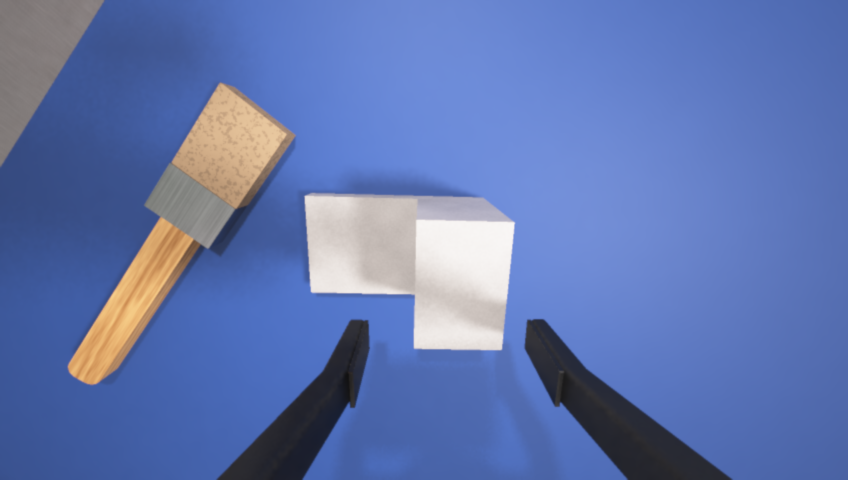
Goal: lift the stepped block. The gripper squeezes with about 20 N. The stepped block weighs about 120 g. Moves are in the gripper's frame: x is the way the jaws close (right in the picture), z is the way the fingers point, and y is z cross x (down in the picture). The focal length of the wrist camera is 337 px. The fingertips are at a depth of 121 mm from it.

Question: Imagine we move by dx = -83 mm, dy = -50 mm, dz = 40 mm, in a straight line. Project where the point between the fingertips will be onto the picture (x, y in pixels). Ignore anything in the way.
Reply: [250, 180]

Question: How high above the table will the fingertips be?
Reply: 28 mm

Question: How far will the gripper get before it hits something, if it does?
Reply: About 21 mm

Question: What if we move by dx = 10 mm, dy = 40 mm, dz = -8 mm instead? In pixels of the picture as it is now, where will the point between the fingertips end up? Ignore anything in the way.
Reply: [474, 443]

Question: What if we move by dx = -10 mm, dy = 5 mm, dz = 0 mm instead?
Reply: [420, 346]

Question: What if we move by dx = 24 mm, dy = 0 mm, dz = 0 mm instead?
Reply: [514, 333]

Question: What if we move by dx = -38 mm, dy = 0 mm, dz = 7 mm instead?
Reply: [345, 324]
